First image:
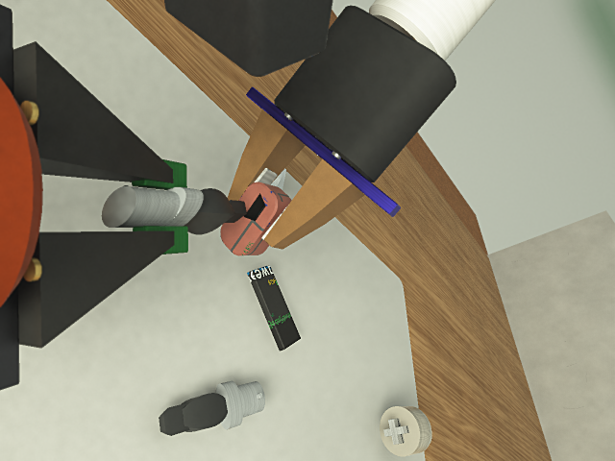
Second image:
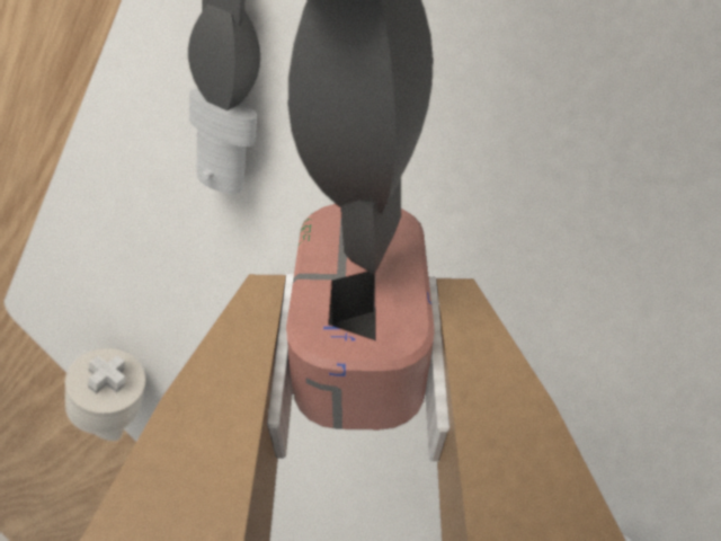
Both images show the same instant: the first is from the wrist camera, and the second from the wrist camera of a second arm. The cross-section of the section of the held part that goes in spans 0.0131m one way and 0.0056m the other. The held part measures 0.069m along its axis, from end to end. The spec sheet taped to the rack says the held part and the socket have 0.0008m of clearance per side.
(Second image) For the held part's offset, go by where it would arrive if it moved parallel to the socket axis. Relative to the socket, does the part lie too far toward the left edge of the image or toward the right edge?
It lies too far toward the right edge.

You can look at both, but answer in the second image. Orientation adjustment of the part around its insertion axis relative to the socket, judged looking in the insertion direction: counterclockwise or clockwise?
counterclockwise

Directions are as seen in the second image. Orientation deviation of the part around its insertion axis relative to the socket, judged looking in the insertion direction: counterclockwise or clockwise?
clockwise

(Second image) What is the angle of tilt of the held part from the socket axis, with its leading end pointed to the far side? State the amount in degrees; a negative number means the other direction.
-1

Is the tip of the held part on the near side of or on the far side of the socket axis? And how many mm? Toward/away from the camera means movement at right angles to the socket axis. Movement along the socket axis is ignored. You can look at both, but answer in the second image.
5 mm to the far side

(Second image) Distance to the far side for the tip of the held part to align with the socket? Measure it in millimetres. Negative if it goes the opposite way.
-5
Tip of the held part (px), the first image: (239, 213)
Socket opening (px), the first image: (256, 209)
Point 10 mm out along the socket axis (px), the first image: (244, 207)
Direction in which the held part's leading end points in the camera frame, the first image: [0.43, -0.01, 0.90]
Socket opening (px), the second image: (352, 302)
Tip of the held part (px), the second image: (371, 250)
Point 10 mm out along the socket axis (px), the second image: (353, 252)
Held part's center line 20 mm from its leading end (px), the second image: (366, 131)
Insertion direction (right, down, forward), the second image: [-0.01, 0.73, 0.68]
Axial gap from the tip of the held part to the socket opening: 6 mm
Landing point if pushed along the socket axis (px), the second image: (370, 277)
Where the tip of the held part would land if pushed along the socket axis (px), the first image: (246, 214)
